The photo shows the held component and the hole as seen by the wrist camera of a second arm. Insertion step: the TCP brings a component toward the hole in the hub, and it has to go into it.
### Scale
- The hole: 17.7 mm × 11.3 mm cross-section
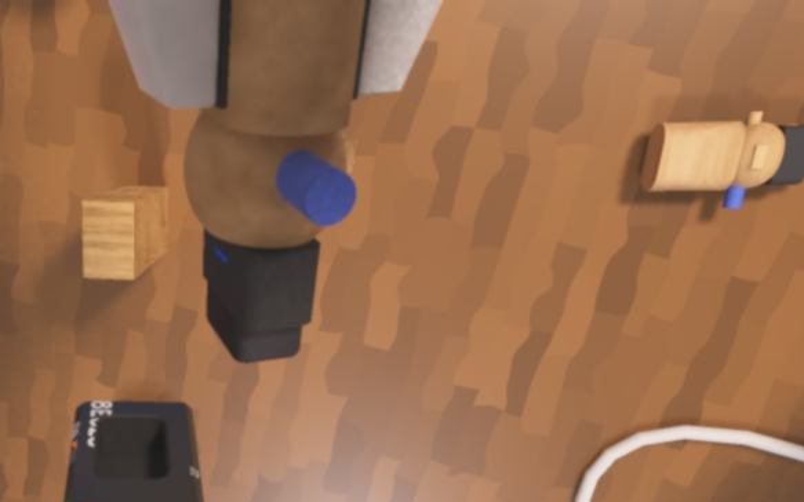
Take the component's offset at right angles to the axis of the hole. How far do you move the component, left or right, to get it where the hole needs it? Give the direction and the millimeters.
18.1 mm left
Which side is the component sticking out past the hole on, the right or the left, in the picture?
right
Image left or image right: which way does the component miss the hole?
Image right
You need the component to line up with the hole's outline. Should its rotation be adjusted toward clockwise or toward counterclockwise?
It should be adjusted toward clockwise.
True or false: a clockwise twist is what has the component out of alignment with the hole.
False
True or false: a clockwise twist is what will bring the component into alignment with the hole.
True
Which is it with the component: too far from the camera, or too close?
Too far from the camera, 9.2 mm.
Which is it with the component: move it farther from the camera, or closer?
Move it closer to the camera, 9.2 mm.
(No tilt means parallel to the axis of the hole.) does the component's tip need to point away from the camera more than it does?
no
